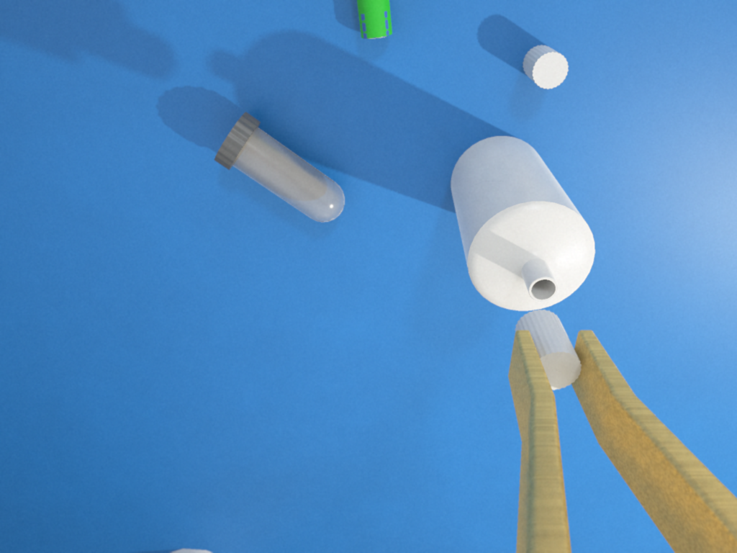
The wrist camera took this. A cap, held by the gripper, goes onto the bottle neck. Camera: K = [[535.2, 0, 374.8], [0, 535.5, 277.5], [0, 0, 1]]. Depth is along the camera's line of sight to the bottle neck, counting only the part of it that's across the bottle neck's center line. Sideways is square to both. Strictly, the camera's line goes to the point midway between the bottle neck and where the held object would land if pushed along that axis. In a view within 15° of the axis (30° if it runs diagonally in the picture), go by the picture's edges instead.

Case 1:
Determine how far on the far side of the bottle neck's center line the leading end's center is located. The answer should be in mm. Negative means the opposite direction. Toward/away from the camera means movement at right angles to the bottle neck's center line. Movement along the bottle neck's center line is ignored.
3.6

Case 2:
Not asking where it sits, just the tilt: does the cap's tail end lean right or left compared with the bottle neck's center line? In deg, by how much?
2° right

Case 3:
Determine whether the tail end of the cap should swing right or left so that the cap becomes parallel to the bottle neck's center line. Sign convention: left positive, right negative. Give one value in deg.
2

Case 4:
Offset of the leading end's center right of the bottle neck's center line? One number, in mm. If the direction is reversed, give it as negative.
-6.6

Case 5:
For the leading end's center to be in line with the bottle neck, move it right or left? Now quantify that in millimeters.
6.6 mm right
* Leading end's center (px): (537, 327)
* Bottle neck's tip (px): (543, 289)
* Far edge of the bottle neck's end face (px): (547, 300)
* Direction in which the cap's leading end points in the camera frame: [0.00, -0.52, 0.85]
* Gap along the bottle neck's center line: 15.0 mm
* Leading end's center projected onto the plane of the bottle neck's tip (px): (528, 303)
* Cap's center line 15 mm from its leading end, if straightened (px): (547, 356)
